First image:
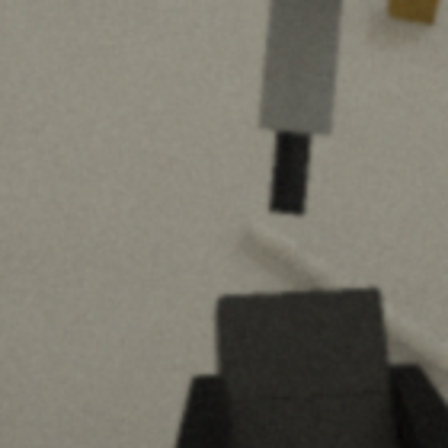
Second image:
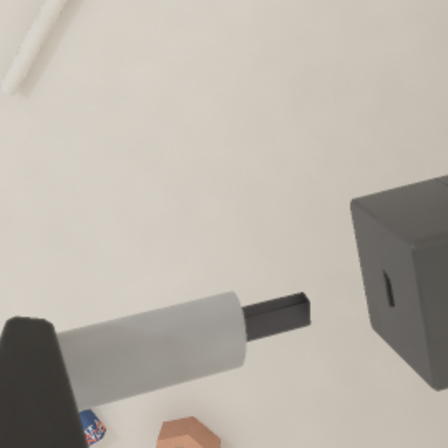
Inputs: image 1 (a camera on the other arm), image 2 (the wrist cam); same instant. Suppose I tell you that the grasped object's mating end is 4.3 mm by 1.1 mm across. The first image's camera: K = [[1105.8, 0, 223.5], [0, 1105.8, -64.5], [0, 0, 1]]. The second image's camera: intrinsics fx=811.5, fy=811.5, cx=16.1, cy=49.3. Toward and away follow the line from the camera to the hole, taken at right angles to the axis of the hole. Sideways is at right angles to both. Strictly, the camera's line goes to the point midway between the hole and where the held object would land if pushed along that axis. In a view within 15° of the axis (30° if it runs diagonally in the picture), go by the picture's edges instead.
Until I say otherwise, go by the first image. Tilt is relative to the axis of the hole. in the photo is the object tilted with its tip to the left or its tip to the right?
left

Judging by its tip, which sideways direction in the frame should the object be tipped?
Right

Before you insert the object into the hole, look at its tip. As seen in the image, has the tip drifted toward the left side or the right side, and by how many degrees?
The left side, 10 degrees

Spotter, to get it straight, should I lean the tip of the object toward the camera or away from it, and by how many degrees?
Toward the camera, 14°

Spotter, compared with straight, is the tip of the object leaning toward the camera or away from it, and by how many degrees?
Away from the camera, 14°

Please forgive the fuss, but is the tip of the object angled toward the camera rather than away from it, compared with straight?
No
